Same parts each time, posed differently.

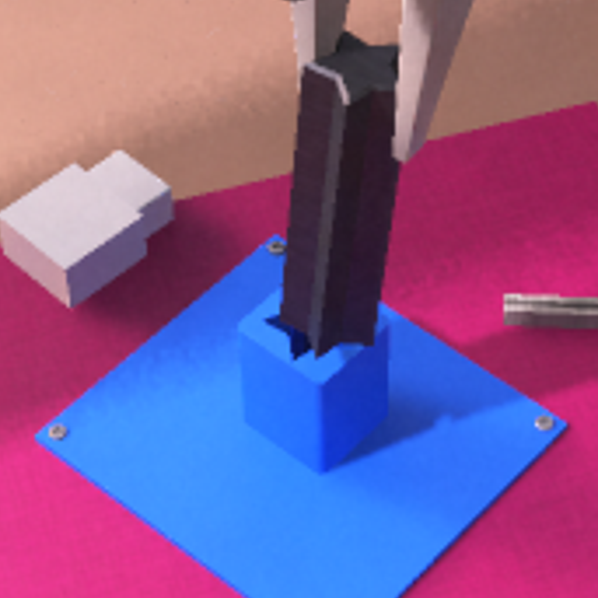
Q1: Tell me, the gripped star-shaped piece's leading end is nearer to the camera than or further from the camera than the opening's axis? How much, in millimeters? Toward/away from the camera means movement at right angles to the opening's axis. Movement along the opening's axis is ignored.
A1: nearer, 10.0 mm

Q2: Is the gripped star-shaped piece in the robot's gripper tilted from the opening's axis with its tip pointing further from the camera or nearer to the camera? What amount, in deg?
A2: further, 2 deg

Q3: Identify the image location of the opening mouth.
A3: (313, 323)

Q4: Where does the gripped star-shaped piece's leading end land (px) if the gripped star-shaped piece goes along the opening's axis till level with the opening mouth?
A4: (330, 348)

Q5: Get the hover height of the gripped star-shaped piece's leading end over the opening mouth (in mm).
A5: 11.6 mm

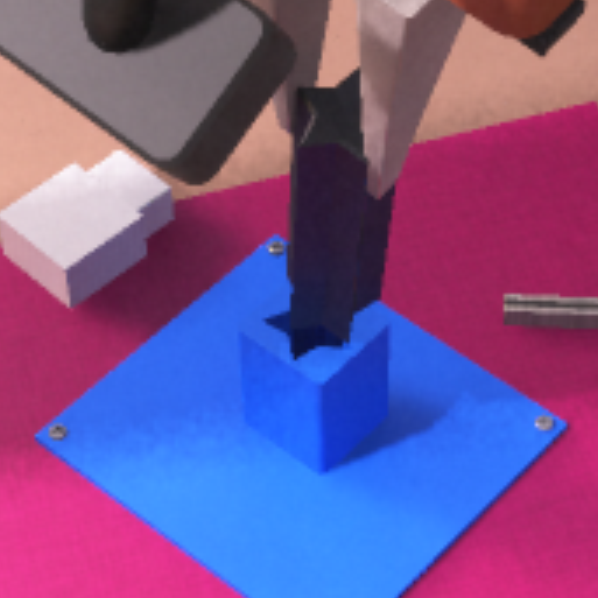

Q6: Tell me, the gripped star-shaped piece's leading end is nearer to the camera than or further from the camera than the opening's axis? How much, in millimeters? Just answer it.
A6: nearer, 4.2 mm

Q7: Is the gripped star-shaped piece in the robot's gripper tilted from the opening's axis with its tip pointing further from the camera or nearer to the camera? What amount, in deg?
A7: further, 15 deg

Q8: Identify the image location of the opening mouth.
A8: (313, 323)

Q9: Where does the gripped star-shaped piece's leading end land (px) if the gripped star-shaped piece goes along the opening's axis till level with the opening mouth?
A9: (329, 333)

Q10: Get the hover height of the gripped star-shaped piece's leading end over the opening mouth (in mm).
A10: 15.0 mm

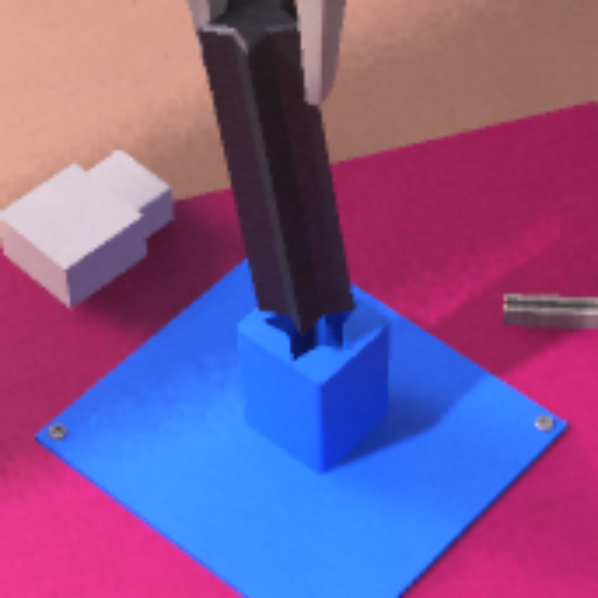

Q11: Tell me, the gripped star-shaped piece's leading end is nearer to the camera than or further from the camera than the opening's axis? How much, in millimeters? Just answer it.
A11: nearer, 1.6 mm

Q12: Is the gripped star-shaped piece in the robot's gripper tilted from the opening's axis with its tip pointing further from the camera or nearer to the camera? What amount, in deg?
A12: nearer, 4 deg

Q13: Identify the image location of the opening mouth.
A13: (313, 323)

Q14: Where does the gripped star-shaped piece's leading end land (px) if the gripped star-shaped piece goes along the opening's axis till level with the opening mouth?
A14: (309, 327)

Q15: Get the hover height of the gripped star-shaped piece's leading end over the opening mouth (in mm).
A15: 12.4 mm

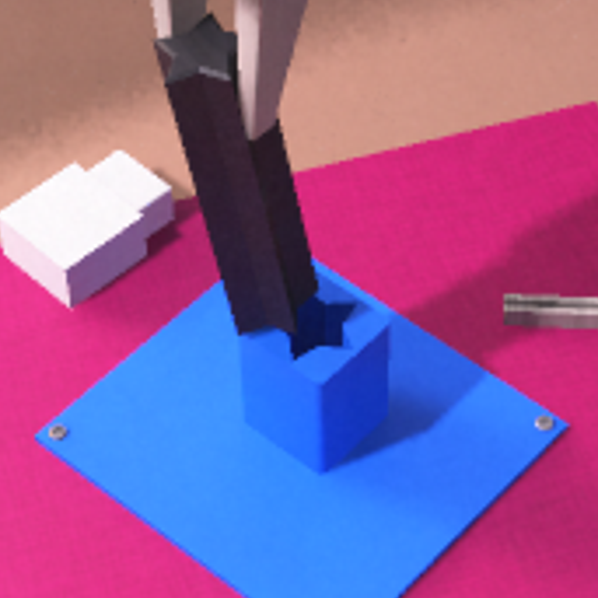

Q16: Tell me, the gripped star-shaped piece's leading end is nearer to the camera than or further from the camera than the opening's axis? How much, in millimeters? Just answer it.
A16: further, 4.9 mm

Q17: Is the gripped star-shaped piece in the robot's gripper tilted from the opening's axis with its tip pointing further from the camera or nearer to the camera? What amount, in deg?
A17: further, 1 deg

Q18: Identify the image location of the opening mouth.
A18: (313, 323)

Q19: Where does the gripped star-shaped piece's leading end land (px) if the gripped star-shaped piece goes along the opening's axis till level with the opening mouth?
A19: (272, 313)

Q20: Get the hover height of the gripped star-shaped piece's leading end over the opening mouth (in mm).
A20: 3.5 mm

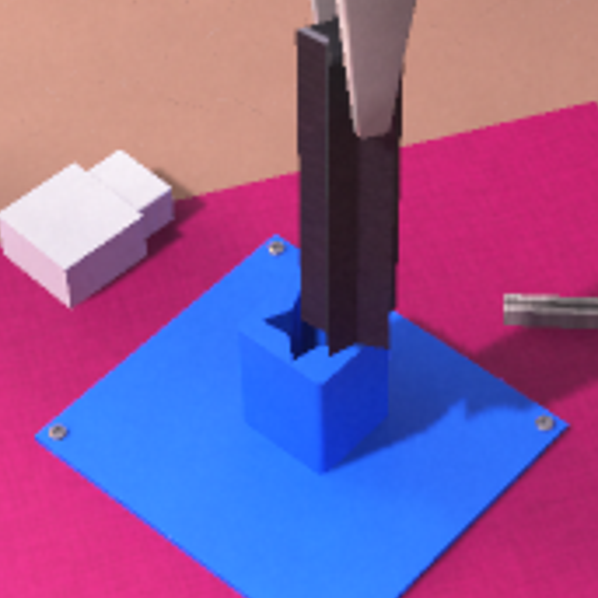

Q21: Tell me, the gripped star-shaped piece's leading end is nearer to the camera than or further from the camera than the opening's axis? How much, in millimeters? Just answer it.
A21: nearer, 11.0 mm

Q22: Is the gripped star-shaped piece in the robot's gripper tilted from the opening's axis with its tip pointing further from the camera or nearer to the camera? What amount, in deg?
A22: nearer, 5 deg

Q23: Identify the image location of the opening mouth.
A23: (313, 323)

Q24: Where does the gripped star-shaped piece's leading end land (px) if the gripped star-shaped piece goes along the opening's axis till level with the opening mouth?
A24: (351, 350)

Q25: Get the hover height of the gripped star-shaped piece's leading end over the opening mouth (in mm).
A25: 11.5 mm

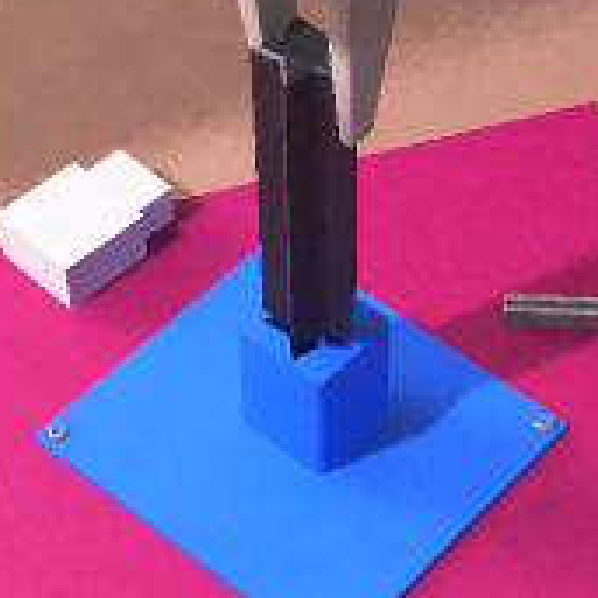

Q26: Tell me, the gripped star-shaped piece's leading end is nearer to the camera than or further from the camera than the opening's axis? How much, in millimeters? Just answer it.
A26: 0.0 mm

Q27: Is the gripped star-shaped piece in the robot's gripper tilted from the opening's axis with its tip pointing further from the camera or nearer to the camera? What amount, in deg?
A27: 0 deg

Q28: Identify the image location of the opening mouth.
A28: (313, 323)

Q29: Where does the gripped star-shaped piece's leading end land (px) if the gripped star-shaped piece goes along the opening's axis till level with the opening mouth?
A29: (313, 323)

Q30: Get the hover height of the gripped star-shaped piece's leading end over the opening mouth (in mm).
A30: 3.9 mm

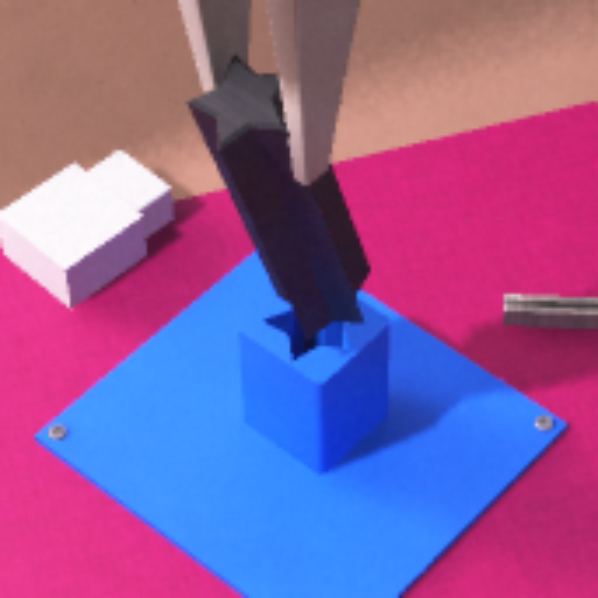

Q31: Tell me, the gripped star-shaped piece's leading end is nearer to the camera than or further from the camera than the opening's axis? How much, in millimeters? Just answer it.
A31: nearer, 4.2 mm

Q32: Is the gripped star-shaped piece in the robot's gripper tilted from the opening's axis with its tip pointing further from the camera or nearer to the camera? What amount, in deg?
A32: further, 12 deg

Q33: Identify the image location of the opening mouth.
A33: (313, 323)

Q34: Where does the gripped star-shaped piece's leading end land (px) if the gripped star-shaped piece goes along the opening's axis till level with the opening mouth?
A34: (329, 333)

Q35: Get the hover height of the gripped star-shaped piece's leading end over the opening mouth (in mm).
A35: 16.8 mm

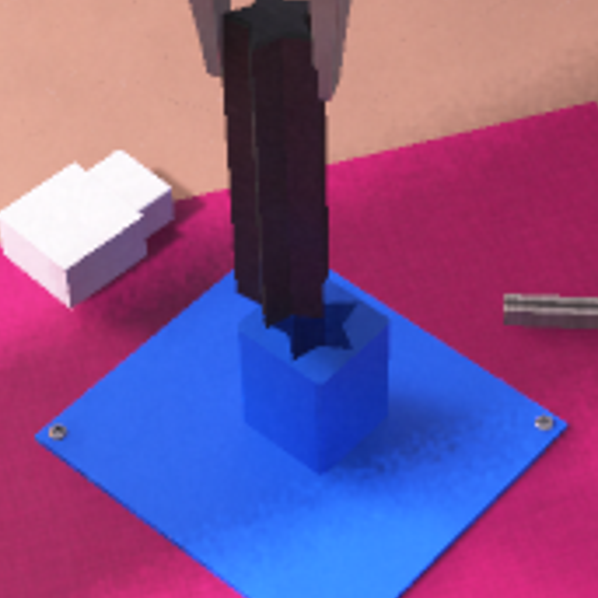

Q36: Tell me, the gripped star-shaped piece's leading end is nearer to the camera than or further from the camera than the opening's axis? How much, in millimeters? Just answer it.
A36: further, 7.0 mm

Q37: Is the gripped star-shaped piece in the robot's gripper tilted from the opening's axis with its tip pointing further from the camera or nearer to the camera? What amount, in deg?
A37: nearer, 3 deg

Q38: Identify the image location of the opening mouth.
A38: (313, 323)

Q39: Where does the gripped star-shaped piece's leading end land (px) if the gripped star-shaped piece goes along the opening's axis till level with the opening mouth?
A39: (286, 307)

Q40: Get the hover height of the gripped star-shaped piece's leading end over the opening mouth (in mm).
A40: 4.6 mm
